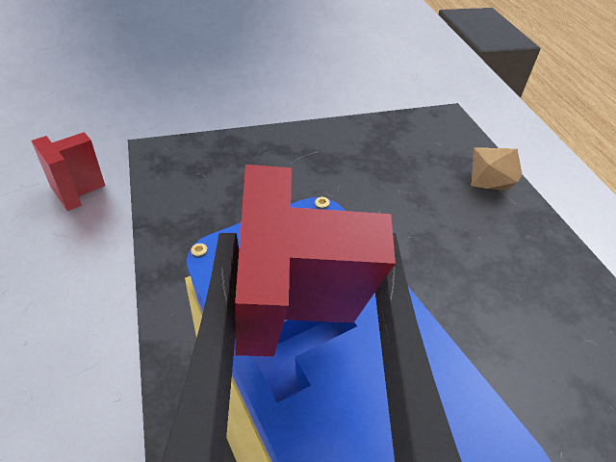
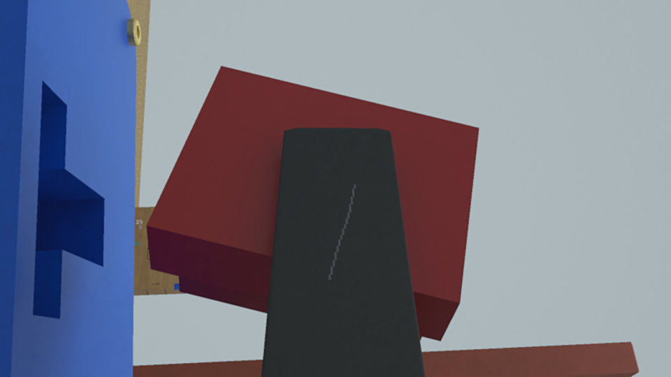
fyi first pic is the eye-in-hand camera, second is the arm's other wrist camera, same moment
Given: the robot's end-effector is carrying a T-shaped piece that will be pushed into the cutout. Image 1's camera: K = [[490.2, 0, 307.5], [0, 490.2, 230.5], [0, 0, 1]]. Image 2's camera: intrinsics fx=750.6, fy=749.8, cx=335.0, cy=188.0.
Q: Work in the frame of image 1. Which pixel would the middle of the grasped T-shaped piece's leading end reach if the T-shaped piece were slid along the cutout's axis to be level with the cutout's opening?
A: (298, 333)
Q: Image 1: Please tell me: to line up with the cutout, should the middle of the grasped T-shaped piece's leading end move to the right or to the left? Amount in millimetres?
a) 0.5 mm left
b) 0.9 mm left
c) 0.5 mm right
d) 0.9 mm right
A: d
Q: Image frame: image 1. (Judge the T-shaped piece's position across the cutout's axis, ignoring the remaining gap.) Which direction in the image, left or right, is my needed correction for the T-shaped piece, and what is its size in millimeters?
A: Right, 0.9 mm
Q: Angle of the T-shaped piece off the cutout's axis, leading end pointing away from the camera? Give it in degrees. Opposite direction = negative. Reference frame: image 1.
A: 15
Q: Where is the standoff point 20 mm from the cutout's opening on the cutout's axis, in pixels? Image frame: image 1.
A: (300, 290)
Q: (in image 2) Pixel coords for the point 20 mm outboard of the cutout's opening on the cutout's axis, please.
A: (218, 209)
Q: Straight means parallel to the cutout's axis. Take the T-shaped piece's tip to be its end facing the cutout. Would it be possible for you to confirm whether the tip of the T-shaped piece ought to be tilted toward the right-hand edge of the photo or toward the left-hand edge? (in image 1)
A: It ought to be tilted toward the right-hand edge.
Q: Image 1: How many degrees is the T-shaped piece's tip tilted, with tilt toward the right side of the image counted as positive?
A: -7°
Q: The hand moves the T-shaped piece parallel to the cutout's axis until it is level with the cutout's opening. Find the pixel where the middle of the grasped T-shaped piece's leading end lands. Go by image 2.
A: (73, 212)
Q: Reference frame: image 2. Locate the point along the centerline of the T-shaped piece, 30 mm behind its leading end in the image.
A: (397, 258)
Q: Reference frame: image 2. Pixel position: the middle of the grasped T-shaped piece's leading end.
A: (189, 207)
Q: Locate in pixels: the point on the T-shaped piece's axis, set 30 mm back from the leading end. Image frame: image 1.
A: (313, 248)
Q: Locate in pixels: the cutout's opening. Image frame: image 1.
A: (301, 333)
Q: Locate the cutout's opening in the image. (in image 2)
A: (75, 215)
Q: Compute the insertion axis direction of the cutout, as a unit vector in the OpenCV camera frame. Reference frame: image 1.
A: [0.01, 0.67, 0.74]
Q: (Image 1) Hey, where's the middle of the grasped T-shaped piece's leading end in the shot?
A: (296, 300)
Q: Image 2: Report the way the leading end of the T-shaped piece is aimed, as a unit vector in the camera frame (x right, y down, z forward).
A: [-0.97, -0.24, 0.03]
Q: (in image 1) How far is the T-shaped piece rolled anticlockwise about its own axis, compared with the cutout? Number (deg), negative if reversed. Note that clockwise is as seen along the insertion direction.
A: -27
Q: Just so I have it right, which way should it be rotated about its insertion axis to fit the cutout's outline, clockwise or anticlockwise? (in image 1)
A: Anticlockwise
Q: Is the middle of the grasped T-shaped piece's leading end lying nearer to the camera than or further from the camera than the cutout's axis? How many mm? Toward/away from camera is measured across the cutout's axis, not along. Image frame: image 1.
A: Nearer, 0.1 mm
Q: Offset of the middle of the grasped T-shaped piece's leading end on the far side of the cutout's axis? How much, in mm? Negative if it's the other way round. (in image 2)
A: -0.8
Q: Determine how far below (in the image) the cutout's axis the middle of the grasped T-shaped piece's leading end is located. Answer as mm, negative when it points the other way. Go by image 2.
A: -0.5
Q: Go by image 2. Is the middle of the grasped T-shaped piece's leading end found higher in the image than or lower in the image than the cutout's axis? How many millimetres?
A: Higher, 0.5 mm
